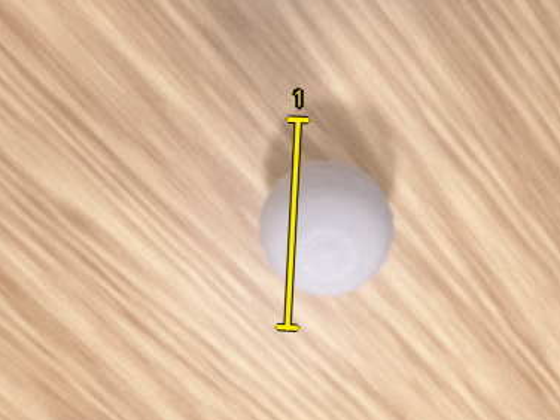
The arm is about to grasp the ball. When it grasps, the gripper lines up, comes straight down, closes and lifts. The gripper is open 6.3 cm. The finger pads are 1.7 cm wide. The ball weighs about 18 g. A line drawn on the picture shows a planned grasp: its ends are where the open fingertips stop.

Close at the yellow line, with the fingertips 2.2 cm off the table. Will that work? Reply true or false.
true
